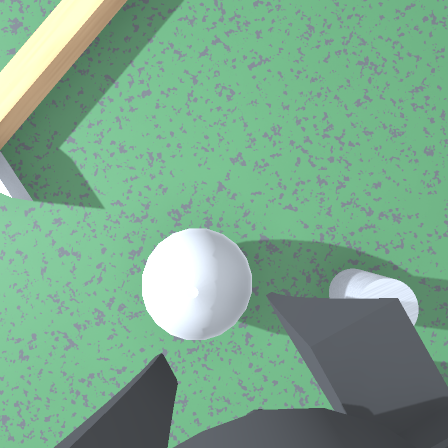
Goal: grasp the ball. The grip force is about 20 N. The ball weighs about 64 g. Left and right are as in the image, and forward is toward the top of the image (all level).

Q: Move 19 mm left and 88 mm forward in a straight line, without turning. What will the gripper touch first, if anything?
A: The ball
